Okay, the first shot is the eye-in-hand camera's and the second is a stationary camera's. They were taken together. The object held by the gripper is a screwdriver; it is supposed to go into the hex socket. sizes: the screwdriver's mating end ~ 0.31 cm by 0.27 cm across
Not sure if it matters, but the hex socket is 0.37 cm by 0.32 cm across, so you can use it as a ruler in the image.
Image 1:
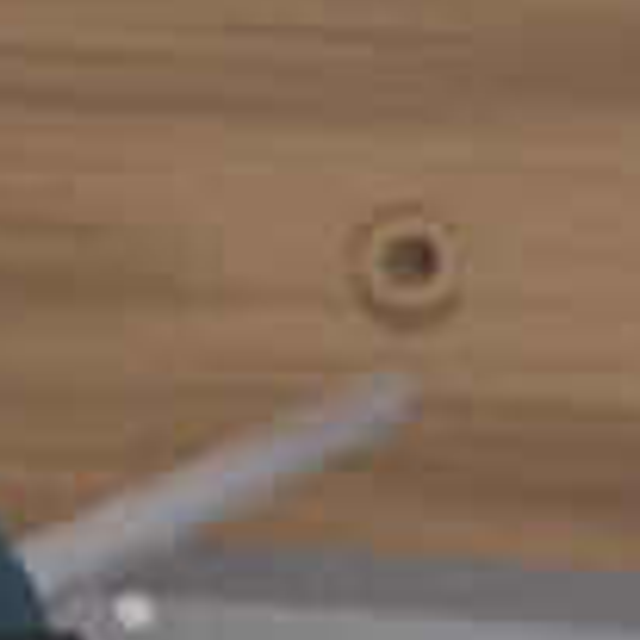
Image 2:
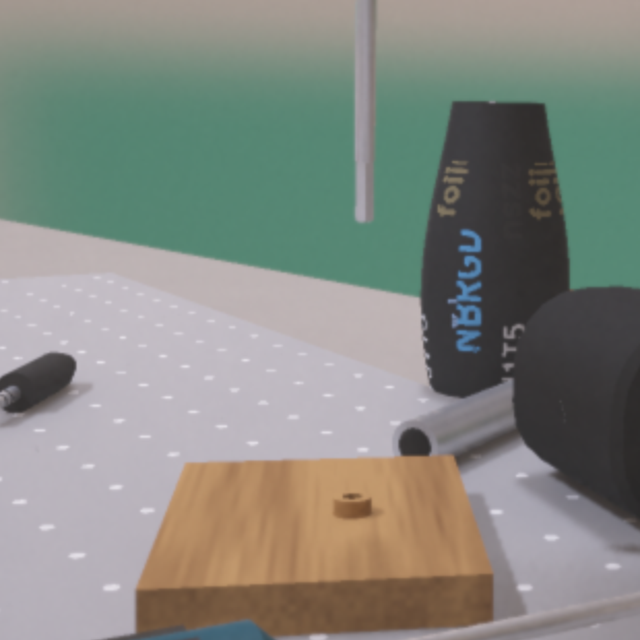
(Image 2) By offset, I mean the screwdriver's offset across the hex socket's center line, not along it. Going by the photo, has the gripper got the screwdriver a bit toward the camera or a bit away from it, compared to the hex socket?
A bit toward the camera, 1.7 mm.

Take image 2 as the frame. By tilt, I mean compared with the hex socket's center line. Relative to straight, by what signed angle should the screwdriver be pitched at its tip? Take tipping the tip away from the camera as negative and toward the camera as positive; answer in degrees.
+15°

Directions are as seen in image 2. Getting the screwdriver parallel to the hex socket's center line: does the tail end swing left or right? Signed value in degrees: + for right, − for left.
0

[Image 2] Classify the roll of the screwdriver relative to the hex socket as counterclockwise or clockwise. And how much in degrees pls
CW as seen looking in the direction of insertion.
Can't tell exactly from this view: somewhere between 10° clockwise and 20° counterclockwise. I'd look again from closer, or from another side.
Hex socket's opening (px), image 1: (410, 260)
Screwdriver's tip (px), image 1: (389, 395)
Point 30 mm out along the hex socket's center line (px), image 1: (419, 325)
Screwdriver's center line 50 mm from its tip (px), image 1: (89, 549)
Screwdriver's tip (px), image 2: (364, 219)
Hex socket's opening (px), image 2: (352, 496)
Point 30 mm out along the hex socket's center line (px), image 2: (353, 316)
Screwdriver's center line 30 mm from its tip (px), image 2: (365, 34)
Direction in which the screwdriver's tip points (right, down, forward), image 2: [-0.07, 0.93, 0.36]
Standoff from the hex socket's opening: 46.0 mm
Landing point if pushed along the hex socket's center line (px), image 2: (362, 499)
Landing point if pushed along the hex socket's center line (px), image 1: (380, 284)

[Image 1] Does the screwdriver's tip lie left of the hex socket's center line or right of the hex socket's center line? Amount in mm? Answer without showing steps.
Left, 1.8 mm
